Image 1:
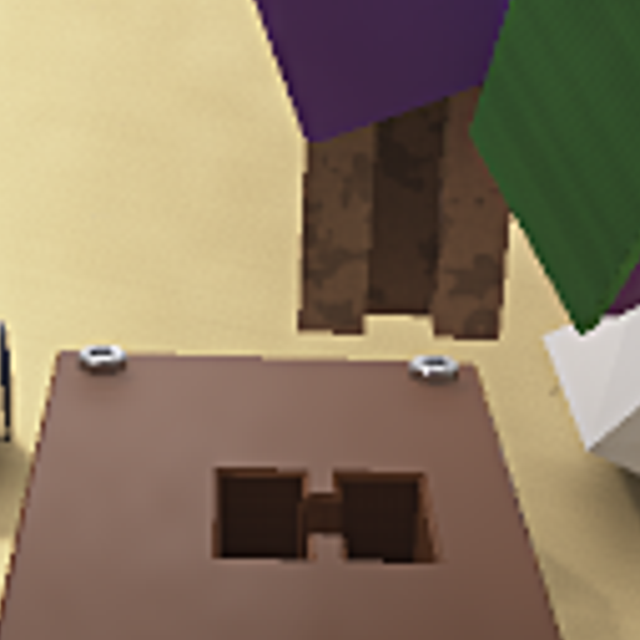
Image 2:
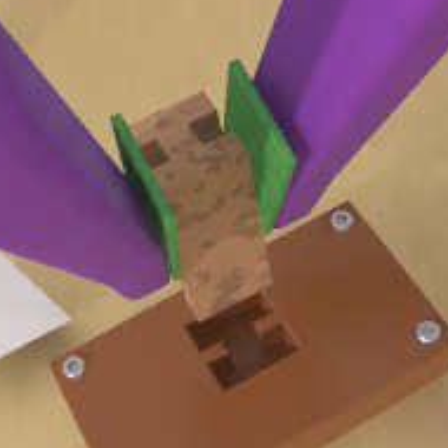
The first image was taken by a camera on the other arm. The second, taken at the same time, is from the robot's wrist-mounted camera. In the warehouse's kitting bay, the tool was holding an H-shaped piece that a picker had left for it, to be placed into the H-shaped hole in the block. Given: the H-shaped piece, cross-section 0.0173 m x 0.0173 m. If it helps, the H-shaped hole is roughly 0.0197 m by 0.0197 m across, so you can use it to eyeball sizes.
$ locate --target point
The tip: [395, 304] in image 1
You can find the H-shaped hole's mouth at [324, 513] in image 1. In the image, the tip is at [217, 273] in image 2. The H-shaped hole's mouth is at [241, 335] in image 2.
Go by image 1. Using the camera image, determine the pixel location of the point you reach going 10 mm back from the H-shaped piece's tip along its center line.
[402, 193]
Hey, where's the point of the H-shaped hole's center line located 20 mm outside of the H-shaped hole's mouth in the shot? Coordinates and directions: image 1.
[335, 306]
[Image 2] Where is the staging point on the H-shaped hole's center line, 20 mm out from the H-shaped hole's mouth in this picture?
[229, 293]
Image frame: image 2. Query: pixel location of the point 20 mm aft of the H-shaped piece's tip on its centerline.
[202, 219]
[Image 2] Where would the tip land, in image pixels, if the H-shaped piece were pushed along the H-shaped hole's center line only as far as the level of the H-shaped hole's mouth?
[231, 317]
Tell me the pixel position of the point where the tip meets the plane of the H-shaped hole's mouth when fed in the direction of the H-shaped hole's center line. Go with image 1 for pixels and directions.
[381, 515]
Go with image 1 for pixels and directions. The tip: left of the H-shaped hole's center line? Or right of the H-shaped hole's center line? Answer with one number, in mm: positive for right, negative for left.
5.4
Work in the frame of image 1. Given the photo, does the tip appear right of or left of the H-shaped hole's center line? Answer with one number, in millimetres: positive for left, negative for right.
-5.4
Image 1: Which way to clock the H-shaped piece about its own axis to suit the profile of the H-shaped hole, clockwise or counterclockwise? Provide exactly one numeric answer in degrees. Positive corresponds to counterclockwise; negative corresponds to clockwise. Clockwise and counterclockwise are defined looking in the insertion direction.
2
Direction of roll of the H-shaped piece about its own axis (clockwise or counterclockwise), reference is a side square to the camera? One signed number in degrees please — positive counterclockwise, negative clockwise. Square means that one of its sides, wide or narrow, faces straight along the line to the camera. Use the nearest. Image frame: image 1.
3
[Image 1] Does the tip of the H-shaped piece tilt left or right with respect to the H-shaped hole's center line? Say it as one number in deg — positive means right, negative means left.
0
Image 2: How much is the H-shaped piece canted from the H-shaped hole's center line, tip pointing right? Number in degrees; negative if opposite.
0
